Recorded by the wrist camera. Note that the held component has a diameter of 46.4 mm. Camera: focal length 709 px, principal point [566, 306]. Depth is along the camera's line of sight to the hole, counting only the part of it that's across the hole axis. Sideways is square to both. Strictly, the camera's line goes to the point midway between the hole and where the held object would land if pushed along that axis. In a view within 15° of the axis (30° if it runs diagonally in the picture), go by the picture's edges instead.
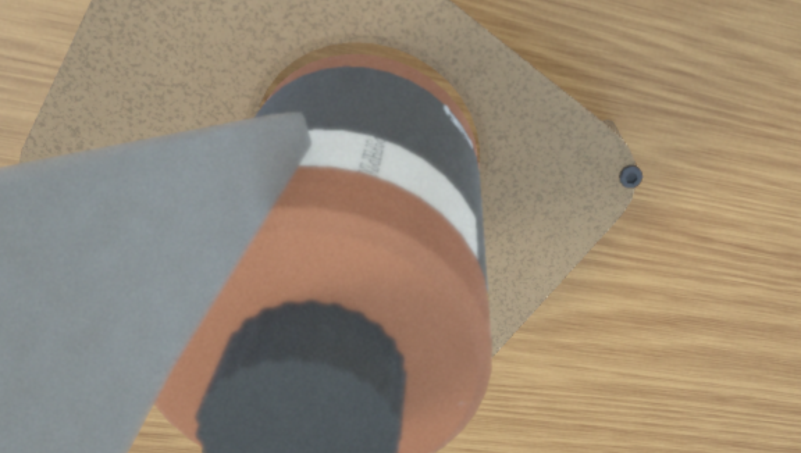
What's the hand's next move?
It's lined up and straight, so push it straight in.
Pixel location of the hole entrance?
[370, 156]
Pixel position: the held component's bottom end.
[370, 161]
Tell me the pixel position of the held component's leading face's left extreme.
[267, 131]
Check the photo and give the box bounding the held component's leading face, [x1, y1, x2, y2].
[266, 61, 469, 247]
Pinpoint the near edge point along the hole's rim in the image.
[397, 50]
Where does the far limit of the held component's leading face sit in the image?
[349, 243]
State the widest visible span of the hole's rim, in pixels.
231 px
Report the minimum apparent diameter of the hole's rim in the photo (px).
202 px
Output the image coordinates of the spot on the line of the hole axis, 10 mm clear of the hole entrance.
[365, 175]
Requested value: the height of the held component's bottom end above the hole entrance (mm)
1.8 mm
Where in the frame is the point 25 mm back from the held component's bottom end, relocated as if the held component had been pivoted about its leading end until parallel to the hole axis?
[357, 213]
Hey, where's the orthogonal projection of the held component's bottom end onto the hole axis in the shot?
[369, 159]
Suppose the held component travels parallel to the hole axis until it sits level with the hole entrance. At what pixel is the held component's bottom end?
[371, 158]
